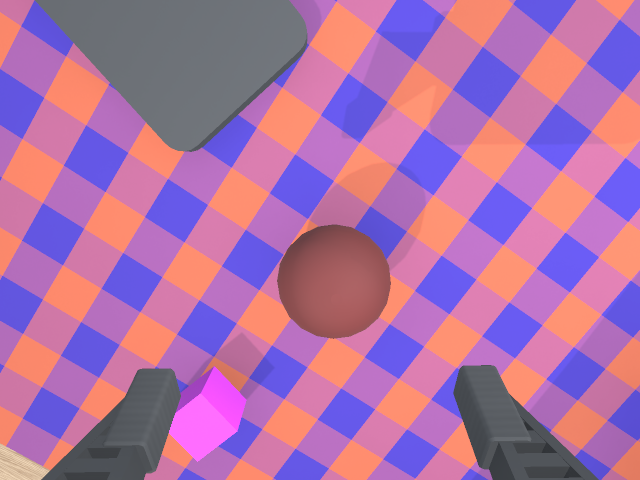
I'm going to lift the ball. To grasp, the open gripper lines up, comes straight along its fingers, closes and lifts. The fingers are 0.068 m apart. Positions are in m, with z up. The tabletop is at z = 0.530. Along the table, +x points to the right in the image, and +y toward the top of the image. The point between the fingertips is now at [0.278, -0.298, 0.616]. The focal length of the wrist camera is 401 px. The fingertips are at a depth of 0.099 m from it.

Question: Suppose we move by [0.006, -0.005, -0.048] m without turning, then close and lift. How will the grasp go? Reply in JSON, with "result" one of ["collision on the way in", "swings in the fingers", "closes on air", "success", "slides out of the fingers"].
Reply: {"result": "slides out of the fingers"}

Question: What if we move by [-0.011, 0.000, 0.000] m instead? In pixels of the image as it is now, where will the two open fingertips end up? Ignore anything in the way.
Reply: [133, 381] and [410, 379]

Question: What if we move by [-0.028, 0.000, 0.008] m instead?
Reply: [40, 402] and [342, 398]

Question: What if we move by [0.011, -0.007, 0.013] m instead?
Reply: [212, 443] and [523, 439]

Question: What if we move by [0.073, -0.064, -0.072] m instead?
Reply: [402, 426] and [552, 424]

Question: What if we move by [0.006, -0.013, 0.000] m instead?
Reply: [207, 428] and [477, 425]

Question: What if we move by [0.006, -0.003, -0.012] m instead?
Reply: [216, 367] and [461, 364]

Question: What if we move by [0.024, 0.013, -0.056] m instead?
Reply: [290, 271] and [470, 269]

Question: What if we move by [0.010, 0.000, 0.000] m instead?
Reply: [218, 382] and [494, 379]
